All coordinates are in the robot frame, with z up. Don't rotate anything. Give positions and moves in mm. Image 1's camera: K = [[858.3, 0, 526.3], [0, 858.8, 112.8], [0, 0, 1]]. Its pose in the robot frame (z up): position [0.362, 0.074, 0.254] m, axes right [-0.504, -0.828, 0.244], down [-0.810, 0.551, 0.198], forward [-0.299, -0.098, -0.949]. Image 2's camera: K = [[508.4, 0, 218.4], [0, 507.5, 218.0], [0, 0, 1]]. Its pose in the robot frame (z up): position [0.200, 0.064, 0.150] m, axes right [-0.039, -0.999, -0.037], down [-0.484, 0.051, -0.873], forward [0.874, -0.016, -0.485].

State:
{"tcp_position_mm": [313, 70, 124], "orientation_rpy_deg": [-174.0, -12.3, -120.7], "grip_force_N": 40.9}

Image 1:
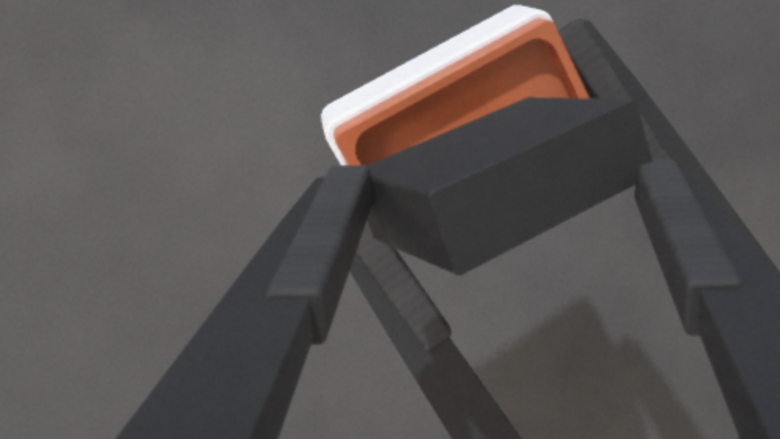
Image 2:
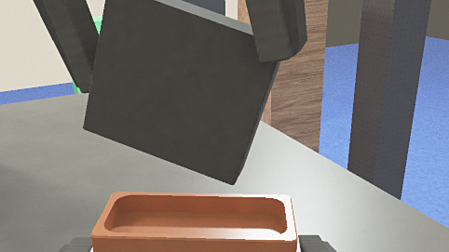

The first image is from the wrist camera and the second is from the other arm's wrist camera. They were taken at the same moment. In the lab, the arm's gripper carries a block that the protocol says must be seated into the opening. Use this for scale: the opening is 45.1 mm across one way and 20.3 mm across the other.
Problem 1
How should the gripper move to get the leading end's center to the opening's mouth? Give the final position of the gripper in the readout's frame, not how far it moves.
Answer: [312, 63, 106]
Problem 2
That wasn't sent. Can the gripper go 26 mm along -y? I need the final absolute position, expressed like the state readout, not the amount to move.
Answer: [313, 44, 124]
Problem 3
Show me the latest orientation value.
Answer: [-174.0, -12.3, -120.7]
